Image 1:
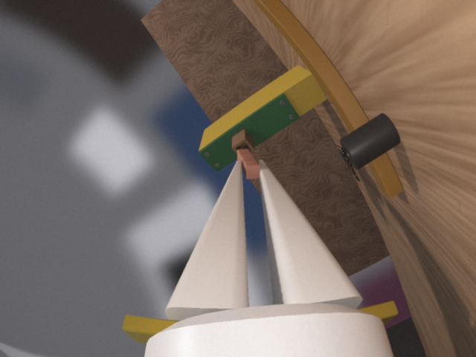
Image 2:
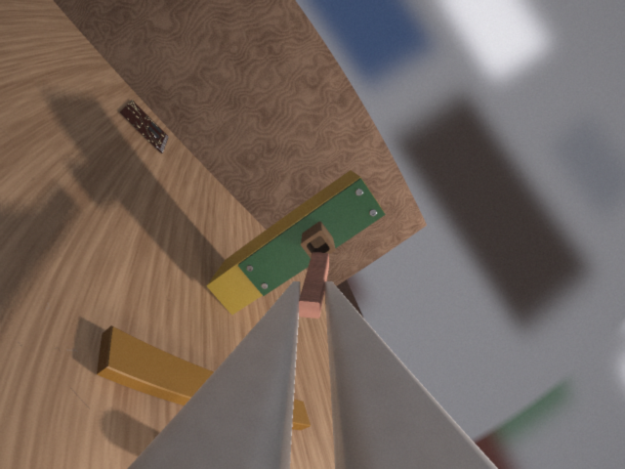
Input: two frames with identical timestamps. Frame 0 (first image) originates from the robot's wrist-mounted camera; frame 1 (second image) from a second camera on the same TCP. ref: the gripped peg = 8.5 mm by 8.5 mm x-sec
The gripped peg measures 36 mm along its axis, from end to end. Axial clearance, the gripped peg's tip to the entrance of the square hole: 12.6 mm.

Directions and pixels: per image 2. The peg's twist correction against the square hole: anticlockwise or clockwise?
The twist correction is anticlockwise.
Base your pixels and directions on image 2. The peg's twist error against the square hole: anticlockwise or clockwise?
The twist error is clockwise.
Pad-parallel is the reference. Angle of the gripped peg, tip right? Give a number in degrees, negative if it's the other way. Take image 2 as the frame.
8
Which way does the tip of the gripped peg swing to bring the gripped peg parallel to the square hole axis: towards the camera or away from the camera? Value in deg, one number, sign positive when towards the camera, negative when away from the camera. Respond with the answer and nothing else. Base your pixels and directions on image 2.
-12
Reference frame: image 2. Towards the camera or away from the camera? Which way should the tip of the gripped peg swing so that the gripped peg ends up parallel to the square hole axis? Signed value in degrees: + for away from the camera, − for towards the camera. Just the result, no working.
12
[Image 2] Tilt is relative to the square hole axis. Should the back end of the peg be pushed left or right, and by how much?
Right, 9°
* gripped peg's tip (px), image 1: (242, 154)
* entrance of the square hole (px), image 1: (243, 149)
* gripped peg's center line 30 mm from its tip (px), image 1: (251, 168)
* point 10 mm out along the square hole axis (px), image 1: (244, 155)
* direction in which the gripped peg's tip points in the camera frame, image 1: [-0.15, -0.38, 0.91]
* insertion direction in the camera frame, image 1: [-0.01, -0.57, 0.82]
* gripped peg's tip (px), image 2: (320, 260)
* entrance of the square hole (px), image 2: (318, 247)
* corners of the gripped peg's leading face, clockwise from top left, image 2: (311, 252), (329, 253), (329, 267), (312, 266)
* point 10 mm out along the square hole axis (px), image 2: (318, 253)
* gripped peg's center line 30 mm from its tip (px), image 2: (311, 299)
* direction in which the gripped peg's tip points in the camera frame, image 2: [0.14, -0.47, 0.87]
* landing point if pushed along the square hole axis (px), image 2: (319, 251)
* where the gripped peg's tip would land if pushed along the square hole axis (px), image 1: (242, 146)
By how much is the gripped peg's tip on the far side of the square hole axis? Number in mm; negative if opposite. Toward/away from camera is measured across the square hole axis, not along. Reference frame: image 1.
-2.4
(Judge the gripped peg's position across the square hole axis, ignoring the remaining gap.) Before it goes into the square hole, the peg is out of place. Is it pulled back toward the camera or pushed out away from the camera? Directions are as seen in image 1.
Pulled back
